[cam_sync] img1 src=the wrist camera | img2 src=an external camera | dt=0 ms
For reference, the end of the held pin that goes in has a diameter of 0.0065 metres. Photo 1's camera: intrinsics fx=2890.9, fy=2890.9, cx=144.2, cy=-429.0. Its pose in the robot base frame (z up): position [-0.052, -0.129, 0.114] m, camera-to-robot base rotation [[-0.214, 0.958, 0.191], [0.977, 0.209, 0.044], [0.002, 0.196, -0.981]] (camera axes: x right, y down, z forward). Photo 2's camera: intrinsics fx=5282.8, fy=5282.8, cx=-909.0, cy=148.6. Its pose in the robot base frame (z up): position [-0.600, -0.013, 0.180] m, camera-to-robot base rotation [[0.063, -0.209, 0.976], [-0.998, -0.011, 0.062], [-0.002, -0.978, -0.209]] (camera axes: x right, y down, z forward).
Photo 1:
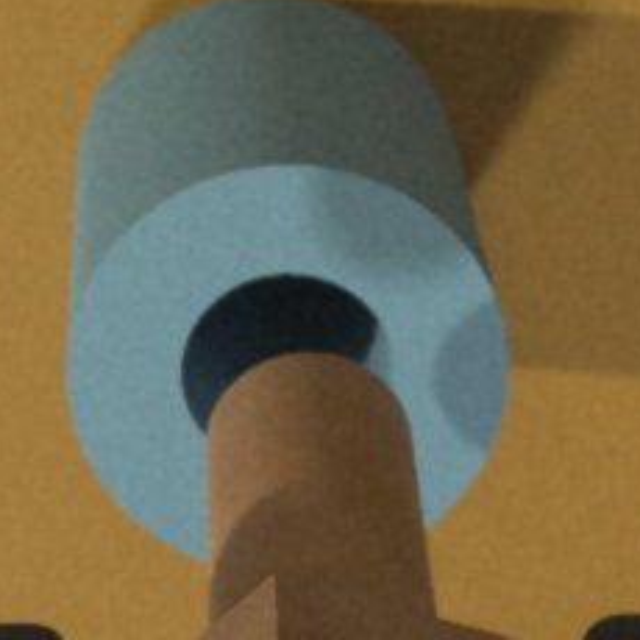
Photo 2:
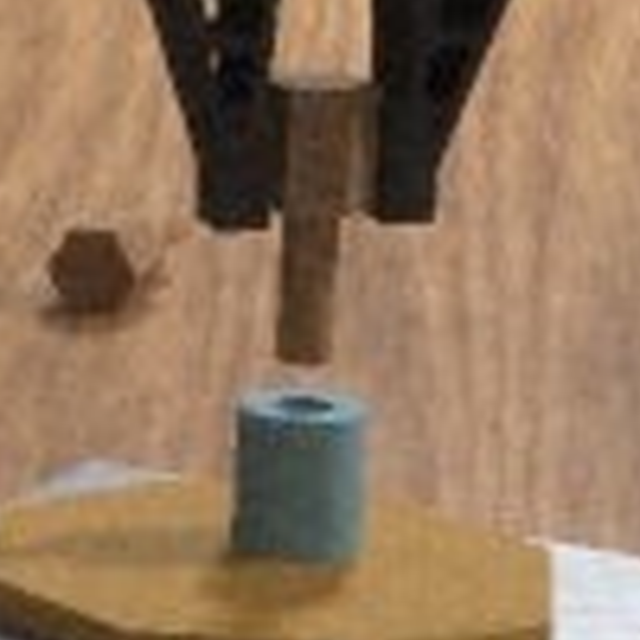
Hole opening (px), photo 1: (287, 373)
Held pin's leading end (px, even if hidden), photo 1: (308, 436)
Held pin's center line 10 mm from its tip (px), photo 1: (322, 621)
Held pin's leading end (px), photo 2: (303, 361)
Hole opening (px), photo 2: (302, 405)
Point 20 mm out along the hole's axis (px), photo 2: (311, 234)
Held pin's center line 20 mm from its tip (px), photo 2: (312, 189)
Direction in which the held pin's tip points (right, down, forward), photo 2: [-0.01, 0.98, 0.17]
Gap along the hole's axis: 5.2 mm
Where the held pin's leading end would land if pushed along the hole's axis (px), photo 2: (301, 406)
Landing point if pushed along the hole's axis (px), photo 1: (299, 358)
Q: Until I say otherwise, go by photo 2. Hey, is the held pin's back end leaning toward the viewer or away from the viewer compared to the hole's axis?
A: Away
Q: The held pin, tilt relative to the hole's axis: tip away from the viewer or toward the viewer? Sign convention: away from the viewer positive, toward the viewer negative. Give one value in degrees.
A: -2
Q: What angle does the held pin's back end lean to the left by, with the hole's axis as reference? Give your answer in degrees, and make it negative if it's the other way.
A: 0
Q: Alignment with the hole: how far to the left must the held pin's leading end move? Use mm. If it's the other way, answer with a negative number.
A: -0.2
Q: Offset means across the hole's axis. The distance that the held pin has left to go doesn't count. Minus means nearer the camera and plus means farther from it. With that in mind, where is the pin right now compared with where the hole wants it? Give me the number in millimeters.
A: -0.6 mm
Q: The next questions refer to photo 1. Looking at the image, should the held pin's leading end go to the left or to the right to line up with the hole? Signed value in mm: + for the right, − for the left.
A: -0.4
